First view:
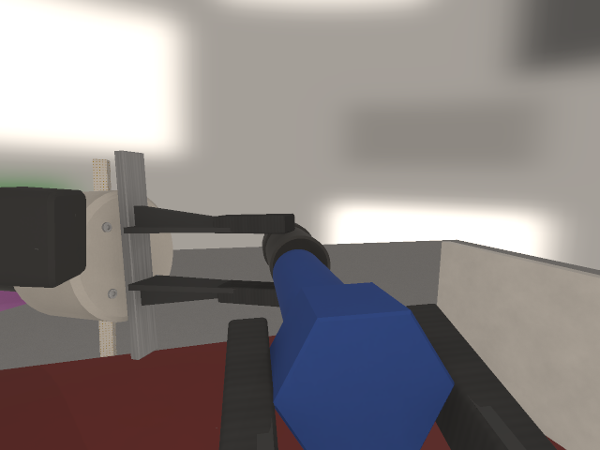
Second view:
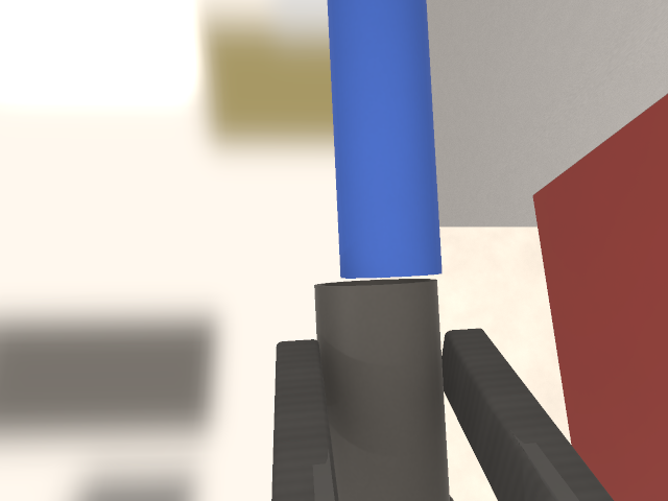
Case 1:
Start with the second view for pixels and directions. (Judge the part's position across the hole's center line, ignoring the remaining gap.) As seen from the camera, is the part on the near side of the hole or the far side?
near
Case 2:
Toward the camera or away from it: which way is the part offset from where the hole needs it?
Toward
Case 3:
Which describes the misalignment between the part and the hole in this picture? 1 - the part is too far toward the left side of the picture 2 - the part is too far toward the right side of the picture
2
